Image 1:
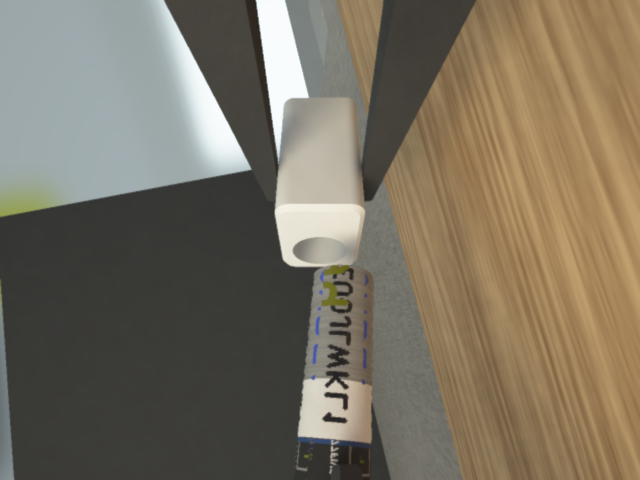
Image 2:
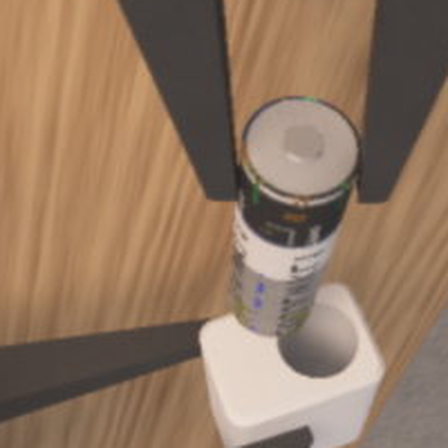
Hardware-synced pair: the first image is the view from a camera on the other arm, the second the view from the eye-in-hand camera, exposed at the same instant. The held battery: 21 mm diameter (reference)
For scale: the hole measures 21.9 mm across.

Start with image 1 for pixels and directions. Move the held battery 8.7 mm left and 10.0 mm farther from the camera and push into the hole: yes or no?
No. Swing the held battery's rear end 4.9° right, pivoting on its tip. Then make that move, and guide it straight in.
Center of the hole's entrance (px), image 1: (319, 251)
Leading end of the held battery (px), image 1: (343, 276)
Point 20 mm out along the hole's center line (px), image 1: (319, 298)
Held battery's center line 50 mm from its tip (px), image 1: (334, 436)
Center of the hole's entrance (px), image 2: (317, 340)
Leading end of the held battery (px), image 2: (271, 298)
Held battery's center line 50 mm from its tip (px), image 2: (290, 201)
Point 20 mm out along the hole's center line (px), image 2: (323, 307)
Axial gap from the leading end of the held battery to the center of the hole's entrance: 16.2 mm
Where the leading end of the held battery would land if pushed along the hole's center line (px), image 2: (270, 324)
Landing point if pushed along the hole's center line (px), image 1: (342, 237)
